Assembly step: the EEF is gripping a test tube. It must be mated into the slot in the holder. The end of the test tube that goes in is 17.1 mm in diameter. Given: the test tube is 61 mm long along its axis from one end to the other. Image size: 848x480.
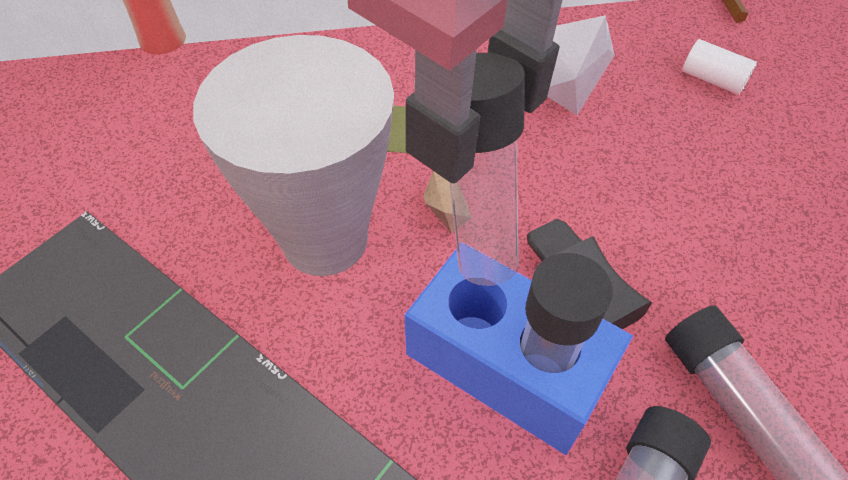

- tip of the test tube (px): (488, 265)
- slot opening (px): (477, 302)
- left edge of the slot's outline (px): (448, 297)
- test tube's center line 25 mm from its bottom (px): (484, 199)
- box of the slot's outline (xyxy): [448, 277, 506, 328]
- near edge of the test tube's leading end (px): (484, 285)
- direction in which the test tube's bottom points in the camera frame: [0.11, 0.72, 0.69]
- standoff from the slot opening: 21.0 mm
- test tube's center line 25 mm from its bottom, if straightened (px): (496, 212)
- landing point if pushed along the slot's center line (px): (482, 302)
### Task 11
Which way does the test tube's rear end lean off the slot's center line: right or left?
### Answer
left
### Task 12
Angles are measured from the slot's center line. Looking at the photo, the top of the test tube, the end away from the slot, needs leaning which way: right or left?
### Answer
right
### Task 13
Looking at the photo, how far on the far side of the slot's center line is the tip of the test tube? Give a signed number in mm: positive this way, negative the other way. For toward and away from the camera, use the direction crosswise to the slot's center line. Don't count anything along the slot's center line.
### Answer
0.4
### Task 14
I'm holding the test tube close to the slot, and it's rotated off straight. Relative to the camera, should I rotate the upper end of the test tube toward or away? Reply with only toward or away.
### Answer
toward
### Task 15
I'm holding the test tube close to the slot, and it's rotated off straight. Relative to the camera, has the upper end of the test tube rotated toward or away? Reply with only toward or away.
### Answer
away
